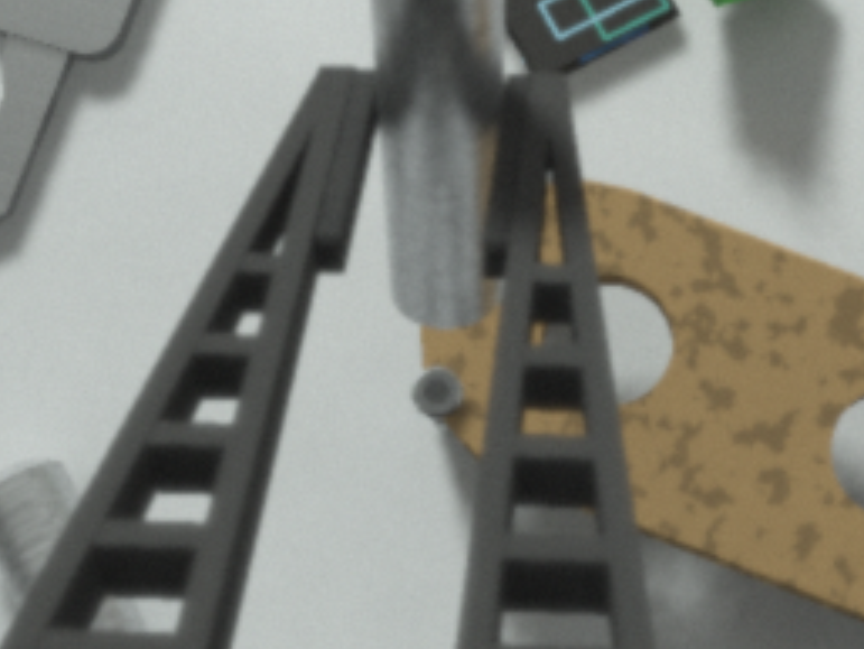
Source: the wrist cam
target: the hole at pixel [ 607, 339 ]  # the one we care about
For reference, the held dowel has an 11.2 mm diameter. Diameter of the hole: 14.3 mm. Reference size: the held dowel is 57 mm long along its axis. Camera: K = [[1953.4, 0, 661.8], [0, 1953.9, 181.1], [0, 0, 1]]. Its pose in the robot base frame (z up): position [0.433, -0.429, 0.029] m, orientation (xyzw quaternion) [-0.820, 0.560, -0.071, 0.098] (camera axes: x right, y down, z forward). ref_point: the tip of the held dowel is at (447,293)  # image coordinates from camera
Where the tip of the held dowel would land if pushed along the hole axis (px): (465,327)
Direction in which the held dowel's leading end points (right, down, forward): [-0.06, 0.69, 0.72]
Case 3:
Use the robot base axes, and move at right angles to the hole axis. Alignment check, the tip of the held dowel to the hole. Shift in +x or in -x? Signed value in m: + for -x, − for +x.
-0.0043
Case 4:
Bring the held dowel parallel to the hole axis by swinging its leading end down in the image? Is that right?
No
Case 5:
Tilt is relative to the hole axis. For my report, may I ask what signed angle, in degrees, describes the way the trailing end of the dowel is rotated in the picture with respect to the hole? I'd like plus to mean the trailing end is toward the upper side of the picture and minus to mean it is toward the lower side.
+30°
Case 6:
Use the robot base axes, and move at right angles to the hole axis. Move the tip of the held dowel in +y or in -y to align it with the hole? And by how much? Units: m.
0.0147 m -y
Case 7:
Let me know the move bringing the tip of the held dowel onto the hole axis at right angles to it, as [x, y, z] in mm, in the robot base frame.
[4.3, -14.7, 0.0]
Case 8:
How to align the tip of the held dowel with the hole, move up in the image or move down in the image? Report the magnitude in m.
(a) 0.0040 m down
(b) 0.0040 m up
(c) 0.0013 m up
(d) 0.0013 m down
d
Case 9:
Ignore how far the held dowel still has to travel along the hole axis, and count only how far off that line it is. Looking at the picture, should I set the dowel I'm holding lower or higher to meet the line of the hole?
lower
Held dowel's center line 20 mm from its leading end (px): (442,150)
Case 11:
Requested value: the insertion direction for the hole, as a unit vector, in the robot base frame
[0.00, 0.00, -1.00]
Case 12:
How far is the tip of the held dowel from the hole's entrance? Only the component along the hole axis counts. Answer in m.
Hard to tell from nearly end-on: roughly 0.0060 to 0.0280 m. A side view would settle it.
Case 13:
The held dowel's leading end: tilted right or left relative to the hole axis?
Left
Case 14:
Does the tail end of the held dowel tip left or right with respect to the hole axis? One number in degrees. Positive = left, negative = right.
-3
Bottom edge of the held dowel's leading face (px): (445,327)
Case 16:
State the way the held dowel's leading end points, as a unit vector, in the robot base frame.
[-0.48, -0.13, -0.87]
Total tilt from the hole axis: 30°
